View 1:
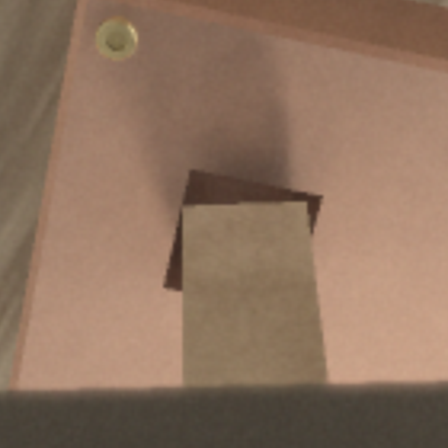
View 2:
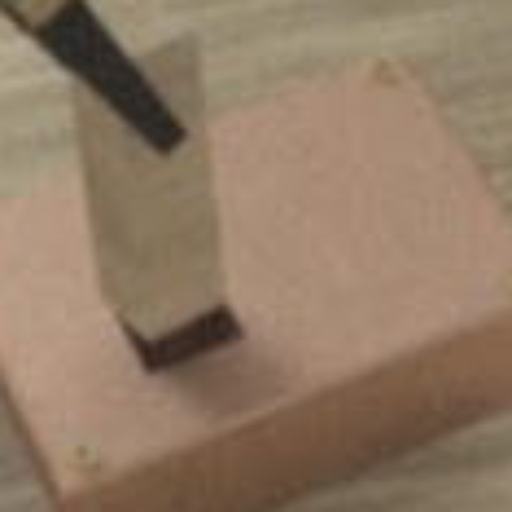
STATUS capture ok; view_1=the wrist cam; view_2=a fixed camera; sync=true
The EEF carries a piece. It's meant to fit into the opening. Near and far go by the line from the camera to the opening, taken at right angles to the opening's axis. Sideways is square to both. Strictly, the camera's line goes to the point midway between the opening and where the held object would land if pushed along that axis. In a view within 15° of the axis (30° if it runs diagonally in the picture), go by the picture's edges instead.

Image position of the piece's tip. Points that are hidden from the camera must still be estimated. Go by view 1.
(245,254)
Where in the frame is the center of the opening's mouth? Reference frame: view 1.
(241,242)
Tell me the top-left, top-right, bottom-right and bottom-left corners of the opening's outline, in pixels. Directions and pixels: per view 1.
(190,168), (323,196), (290,312), (162,288)
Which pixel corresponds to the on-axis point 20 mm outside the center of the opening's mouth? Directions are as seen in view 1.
(245,315)
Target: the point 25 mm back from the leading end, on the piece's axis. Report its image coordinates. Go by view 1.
(252,371)
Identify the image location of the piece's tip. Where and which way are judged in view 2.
(163,300)
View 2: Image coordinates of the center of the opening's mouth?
(180,324)
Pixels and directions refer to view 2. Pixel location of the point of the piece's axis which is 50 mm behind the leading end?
(134,72)
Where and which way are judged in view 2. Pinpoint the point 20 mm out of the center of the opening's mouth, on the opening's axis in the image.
(159,242)
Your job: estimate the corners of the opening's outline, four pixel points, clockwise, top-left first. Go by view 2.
(113,312), (211,273), (246,335), (147,376)
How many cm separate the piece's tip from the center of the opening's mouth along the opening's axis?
0.67 cm
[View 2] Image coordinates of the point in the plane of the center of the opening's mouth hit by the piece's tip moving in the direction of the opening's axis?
(170,327)
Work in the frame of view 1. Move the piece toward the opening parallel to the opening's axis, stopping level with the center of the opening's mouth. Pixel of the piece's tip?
(244,231)
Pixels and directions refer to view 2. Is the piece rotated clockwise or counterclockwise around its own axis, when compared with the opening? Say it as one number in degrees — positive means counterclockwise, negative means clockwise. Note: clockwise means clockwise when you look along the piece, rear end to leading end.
14
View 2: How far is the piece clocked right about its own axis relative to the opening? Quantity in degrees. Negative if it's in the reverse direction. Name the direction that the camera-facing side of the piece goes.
14
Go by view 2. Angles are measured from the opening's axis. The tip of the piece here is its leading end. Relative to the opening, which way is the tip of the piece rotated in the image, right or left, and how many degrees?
Left, 5 degrees
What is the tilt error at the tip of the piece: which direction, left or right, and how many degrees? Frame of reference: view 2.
Left, 5°
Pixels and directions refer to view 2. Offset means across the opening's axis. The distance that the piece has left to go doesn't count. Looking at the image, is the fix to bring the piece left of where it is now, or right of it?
The fix is to bring it right.
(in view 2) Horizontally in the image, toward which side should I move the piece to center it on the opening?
The right.
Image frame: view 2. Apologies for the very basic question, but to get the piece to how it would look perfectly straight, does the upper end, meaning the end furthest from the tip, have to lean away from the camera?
No
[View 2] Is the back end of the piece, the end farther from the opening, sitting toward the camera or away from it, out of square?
Away from it
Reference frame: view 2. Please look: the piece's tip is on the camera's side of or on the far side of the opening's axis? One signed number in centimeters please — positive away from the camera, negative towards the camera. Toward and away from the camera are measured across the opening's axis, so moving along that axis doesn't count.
-0.03
